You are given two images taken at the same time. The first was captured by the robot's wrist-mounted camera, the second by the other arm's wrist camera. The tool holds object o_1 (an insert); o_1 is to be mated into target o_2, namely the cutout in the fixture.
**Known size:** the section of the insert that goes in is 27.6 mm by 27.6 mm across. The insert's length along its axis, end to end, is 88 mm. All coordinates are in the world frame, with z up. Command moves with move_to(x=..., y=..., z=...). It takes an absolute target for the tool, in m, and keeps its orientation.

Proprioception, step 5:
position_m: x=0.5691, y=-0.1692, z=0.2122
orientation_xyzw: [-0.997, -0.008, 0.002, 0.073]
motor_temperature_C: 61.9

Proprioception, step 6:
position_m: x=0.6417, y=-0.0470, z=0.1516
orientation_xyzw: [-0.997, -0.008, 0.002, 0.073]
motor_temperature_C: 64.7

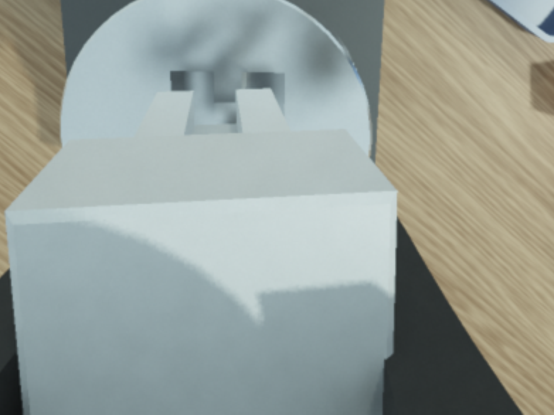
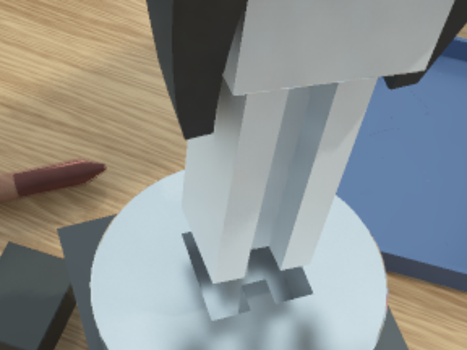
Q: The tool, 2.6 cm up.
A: move_to(x=0.6417, y=-0.0470, z=0.1776)

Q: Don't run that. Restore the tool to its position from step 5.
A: move_to(x=0.5691, y=-0.1692, z=0.2122)
